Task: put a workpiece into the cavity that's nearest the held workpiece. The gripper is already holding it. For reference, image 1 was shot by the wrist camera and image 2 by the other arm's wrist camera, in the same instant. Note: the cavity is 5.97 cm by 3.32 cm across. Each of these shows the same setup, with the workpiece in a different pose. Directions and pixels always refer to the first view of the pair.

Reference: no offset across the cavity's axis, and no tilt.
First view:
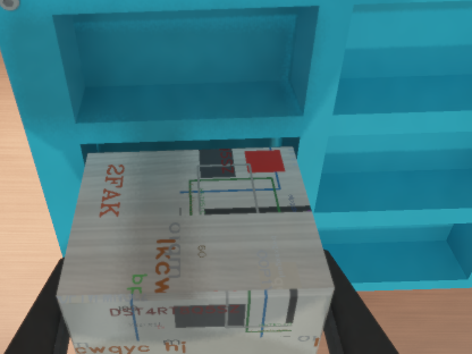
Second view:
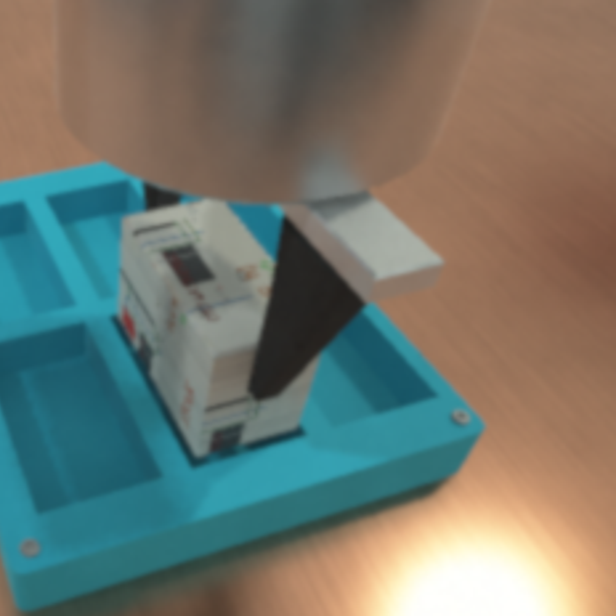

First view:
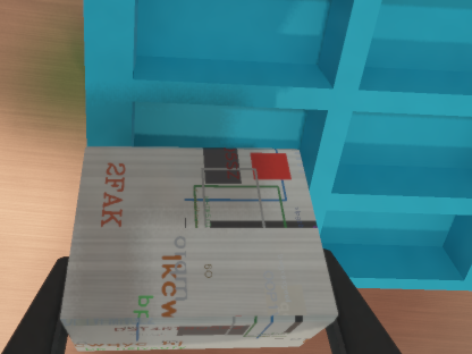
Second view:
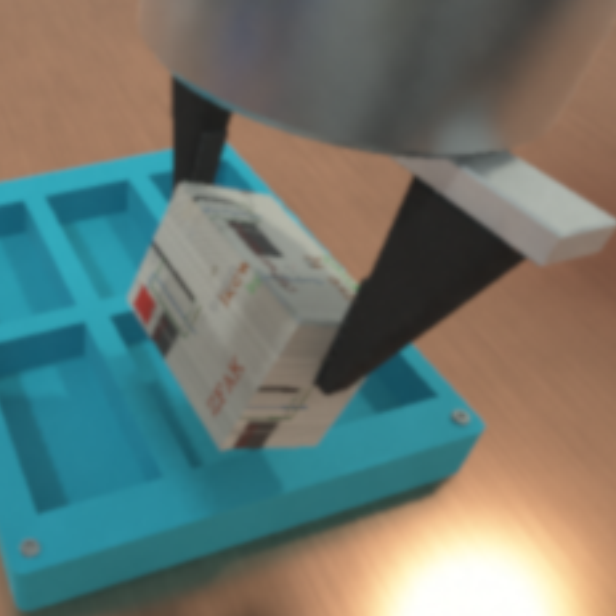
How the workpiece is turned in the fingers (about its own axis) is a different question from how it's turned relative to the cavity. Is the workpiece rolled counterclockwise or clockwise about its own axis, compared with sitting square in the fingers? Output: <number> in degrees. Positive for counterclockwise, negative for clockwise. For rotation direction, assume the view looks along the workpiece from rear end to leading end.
-6
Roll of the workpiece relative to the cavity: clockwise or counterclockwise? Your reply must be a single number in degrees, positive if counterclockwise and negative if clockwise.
0
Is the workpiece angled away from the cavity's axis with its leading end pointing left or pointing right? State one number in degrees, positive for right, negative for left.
2
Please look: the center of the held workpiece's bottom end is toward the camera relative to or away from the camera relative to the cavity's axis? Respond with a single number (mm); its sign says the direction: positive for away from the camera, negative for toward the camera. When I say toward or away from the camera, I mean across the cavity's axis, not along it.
-6.0
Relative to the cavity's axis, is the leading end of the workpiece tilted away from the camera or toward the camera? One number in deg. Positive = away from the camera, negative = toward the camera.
-21
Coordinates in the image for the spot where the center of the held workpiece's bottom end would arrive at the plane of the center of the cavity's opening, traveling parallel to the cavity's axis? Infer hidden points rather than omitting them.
[187, 138]

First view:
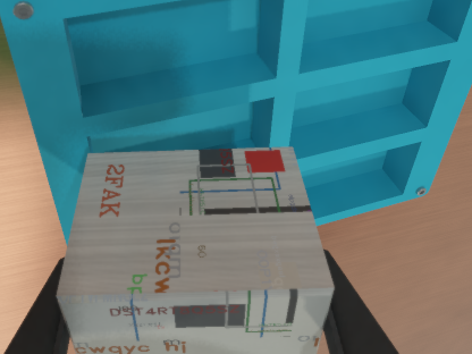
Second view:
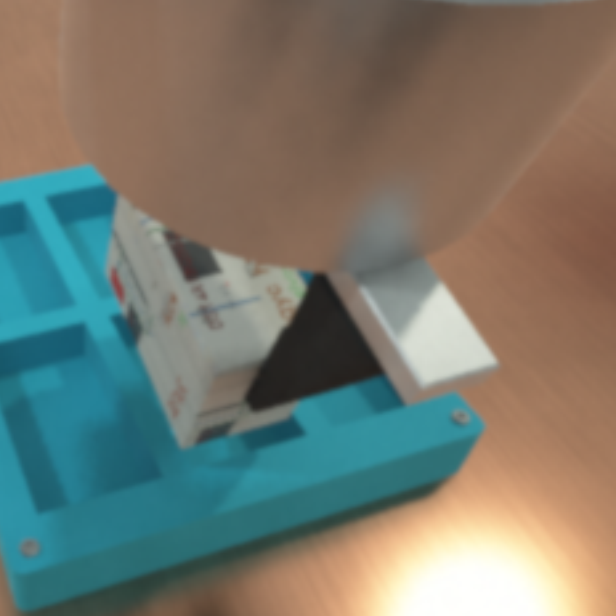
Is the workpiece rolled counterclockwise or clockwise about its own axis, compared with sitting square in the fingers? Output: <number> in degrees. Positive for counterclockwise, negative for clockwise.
0
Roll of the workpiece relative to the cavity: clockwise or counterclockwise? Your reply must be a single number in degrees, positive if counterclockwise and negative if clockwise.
0
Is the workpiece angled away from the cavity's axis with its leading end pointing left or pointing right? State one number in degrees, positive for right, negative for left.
14
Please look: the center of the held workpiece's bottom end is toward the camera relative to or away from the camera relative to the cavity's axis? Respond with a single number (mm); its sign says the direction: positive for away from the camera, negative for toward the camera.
-6.3
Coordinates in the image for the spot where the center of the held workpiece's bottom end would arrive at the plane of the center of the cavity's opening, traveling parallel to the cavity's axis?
[177, 142]

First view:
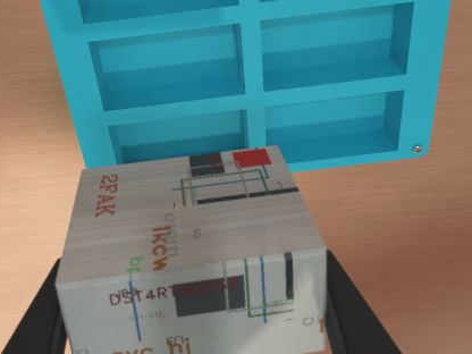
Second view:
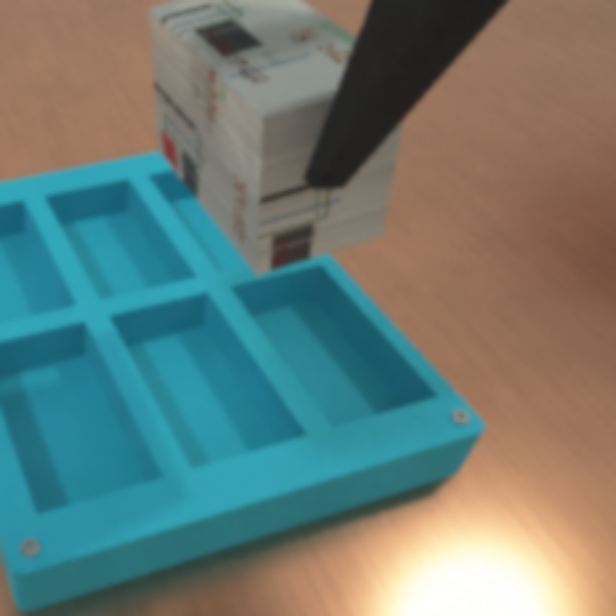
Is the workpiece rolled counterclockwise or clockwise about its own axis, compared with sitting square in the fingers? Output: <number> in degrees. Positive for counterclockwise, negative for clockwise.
3
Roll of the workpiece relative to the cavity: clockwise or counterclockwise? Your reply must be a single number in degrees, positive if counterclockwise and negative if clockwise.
-2
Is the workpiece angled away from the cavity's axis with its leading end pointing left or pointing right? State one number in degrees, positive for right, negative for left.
-2
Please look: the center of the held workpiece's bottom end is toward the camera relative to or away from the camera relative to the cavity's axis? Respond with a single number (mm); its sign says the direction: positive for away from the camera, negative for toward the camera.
9.2
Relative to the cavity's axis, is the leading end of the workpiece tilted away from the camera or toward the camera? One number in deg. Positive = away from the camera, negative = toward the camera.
7
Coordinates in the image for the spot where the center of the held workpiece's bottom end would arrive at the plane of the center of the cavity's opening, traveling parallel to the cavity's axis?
[178, 87]

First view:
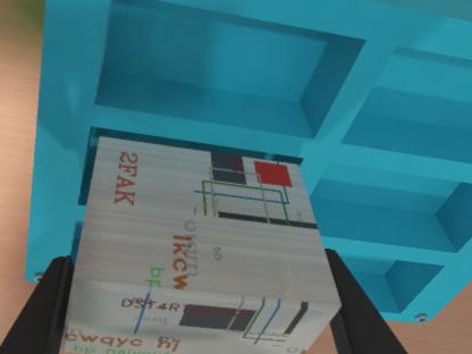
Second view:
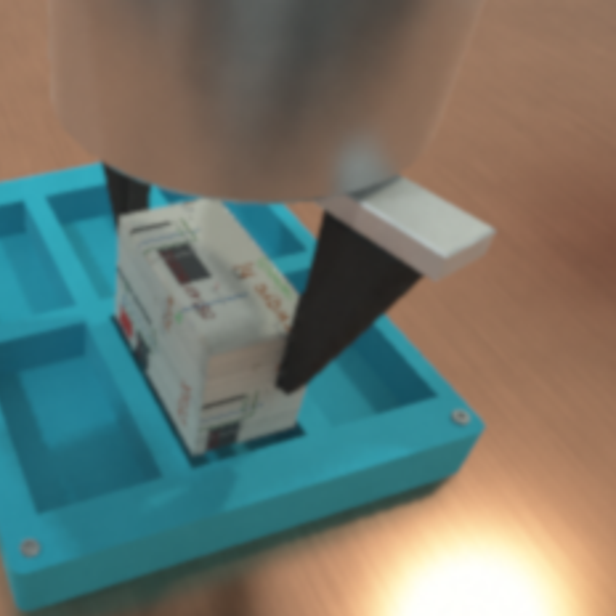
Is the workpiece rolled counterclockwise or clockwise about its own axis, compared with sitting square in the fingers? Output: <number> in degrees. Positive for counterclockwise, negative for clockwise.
-15
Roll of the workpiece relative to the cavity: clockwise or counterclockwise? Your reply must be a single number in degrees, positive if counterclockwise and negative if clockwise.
0
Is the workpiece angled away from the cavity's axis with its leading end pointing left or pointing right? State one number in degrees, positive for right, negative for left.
0
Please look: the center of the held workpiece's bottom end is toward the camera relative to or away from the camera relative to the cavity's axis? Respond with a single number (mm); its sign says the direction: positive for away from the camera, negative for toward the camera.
-0.3
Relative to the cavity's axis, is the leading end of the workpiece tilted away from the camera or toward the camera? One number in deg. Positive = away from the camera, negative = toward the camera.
0
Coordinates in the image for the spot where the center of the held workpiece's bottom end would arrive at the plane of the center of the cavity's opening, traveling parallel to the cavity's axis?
[189, 181]

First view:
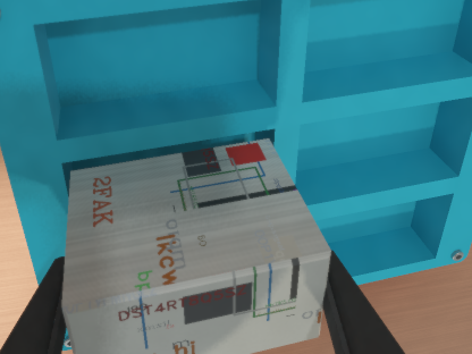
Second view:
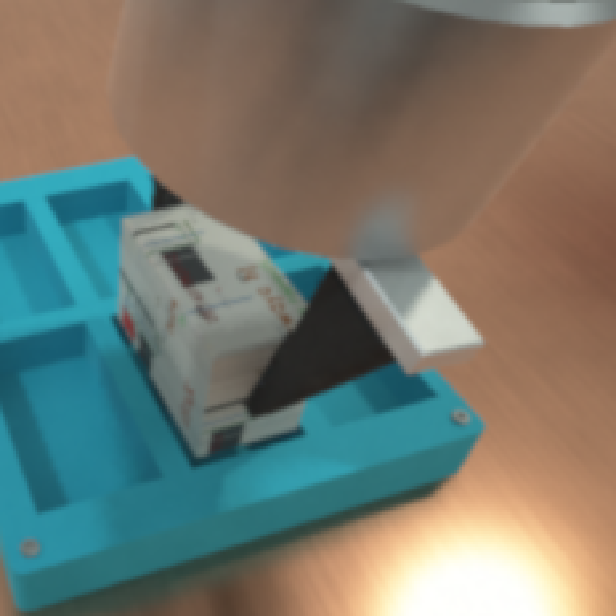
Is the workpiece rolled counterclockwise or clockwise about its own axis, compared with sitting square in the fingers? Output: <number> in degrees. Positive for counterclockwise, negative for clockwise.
1
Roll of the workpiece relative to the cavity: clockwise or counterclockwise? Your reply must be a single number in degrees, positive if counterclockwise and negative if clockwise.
0
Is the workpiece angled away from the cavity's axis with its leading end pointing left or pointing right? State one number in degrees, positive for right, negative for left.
0
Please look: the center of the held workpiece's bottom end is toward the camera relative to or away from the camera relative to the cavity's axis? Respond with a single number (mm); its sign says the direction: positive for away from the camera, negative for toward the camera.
0.0
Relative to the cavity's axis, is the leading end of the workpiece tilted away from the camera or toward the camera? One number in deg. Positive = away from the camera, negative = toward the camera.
0
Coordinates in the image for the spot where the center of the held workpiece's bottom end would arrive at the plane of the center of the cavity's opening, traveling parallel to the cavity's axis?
[175, 190]
